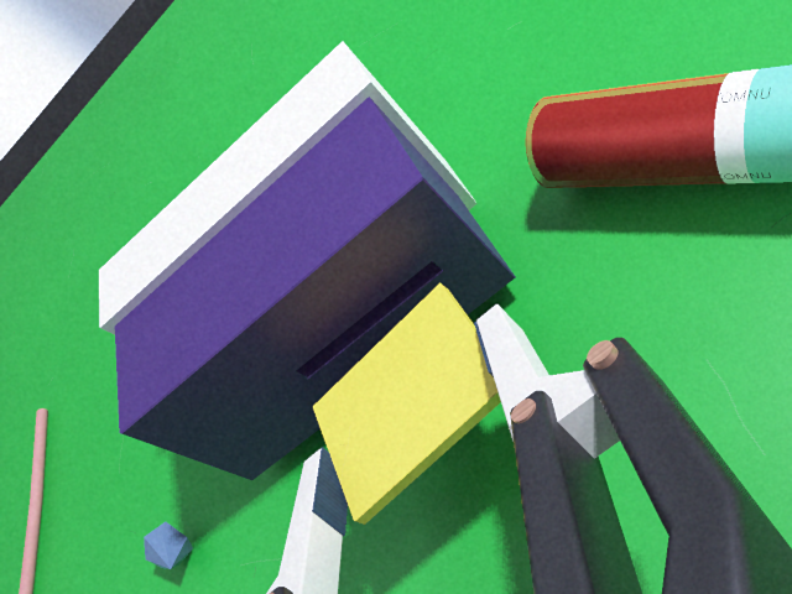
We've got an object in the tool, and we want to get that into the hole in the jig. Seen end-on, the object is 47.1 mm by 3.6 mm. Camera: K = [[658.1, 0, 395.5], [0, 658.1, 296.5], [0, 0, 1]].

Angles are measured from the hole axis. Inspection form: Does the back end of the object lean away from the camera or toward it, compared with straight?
The back end leans 6° toward the camera.
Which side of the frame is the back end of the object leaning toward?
Right
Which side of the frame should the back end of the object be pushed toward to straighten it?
Left
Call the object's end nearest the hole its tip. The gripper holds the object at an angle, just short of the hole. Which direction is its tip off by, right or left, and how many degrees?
Left, 3 degrees
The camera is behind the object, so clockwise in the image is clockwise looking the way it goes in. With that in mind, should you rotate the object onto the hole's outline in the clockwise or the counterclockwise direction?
Rotate it in the clockwise direction.
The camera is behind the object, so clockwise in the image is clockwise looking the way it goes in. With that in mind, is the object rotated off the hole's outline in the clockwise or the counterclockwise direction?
It's rotated off in the counterclockwise direction.
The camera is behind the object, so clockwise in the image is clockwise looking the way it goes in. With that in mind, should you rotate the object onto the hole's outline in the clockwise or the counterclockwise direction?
Rotate it in the clockwise direction.
